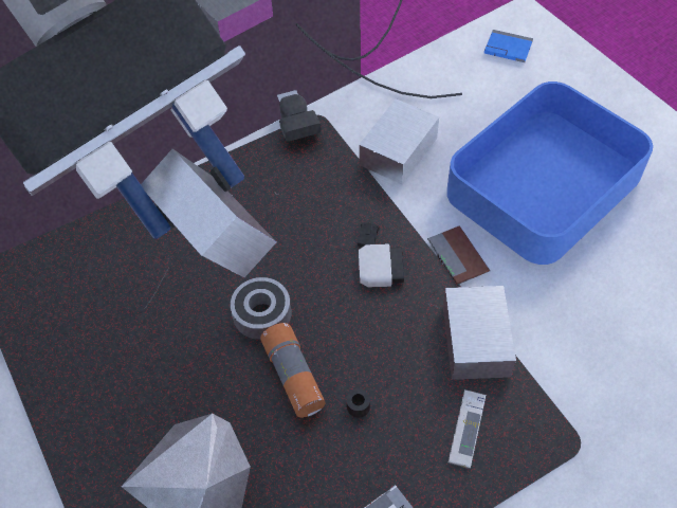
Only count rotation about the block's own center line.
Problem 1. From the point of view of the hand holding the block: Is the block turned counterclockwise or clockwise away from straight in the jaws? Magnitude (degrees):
clockwise, 22°

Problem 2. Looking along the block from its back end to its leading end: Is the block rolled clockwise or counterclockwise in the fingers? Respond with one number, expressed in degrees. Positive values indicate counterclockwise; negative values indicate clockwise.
-22

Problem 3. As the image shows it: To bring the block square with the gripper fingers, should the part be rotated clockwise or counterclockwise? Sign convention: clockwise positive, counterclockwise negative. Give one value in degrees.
22

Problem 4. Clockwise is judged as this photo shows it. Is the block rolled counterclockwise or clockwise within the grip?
counterclockwise

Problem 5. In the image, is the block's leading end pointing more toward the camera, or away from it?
toward
